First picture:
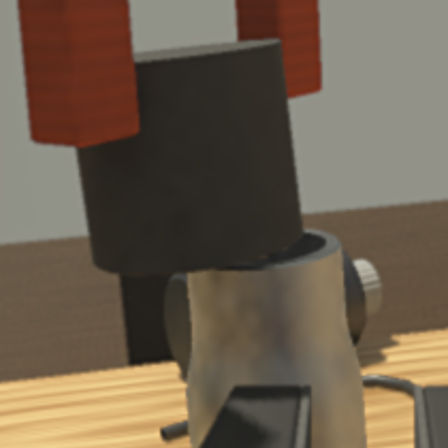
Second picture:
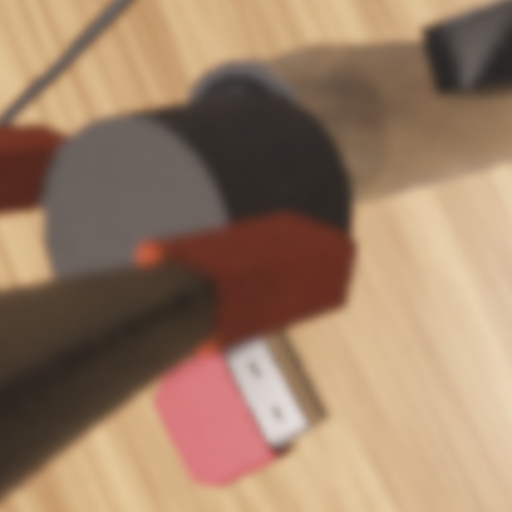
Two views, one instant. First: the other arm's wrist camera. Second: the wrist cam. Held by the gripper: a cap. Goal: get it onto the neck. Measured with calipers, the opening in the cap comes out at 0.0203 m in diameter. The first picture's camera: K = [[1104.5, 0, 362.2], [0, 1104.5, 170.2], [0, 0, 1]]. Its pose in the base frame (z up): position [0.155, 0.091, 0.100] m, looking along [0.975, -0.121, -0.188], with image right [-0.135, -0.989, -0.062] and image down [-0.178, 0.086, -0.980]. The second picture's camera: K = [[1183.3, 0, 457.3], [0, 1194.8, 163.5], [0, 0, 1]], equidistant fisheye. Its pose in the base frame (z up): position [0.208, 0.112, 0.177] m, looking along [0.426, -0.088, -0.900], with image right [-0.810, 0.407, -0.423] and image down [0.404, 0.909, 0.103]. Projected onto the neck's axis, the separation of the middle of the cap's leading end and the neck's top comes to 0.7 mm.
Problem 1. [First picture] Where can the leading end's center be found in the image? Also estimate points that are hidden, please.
[199, 247]
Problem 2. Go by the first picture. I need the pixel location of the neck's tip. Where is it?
[263, 246]
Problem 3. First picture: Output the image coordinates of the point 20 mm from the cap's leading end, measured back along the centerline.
[177, 80]
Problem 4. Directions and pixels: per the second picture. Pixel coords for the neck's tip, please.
[238, 140]
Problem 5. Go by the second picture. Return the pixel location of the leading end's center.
[262, 199]
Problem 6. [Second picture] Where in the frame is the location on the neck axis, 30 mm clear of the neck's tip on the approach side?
[56, 168]
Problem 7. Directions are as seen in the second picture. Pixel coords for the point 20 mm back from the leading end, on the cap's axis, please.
[150, 235]
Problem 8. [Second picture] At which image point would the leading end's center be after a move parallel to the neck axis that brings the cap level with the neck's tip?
[266, 199]
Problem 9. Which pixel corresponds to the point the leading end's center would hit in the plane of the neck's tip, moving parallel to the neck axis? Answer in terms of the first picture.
[200, 253]
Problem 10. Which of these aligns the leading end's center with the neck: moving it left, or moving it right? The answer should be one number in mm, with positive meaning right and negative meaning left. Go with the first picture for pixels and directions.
+7.5
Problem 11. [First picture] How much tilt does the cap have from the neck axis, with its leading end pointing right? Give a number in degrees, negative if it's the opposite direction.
+2.4
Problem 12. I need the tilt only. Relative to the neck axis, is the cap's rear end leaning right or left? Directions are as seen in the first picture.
Left
